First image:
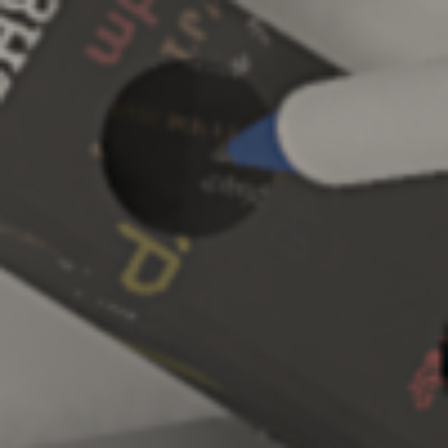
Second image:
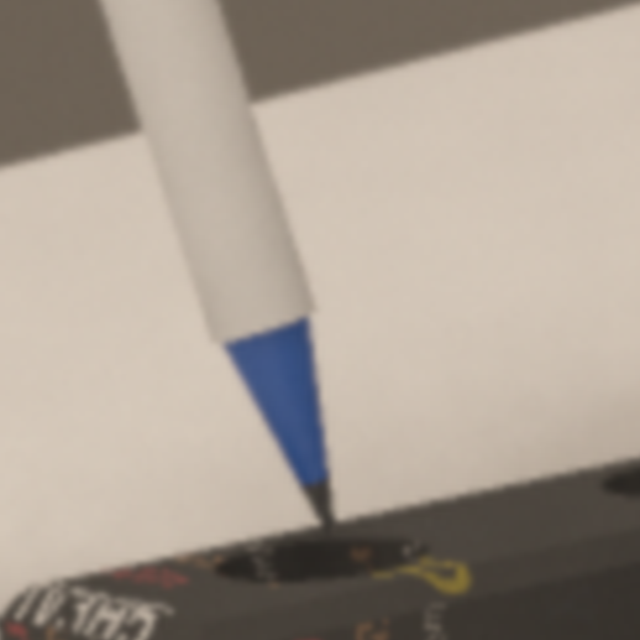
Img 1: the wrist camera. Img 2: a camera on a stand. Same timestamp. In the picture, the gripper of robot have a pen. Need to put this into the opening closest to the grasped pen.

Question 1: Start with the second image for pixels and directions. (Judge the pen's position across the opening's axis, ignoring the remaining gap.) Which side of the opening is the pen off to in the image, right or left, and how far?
Right, 0.8 mm

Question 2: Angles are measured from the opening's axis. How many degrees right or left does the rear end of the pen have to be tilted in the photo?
12° right.

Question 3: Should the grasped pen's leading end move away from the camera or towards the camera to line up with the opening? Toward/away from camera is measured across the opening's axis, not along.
towards

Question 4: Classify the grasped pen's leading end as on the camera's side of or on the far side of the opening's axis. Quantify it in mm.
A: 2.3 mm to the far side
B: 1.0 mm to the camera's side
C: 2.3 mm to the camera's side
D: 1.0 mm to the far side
D

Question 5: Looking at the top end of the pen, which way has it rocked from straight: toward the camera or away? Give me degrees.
Away from the camera, 6°

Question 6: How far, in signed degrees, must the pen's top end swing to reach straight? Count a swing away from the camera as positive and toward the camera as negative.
-6°
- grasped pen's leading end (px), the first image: (216, 154)
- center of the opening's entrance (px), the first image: (188, 148)
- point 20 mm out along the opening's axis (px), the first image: (351, 186)
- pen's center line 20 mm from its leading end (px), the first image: (378, 125)
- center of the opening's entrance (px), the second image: (321, 559)
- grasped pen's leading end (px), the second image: (331, 532)
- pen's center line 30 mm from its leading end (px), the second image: (192, 104)
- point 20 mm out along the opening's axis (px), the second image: (293, 264)
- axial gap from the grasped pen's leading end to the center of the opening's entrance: 1.6 mm
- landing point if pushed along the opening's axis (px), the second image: (333, 555)
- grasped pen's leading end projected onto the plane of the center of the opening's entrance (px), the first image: (204, 152)
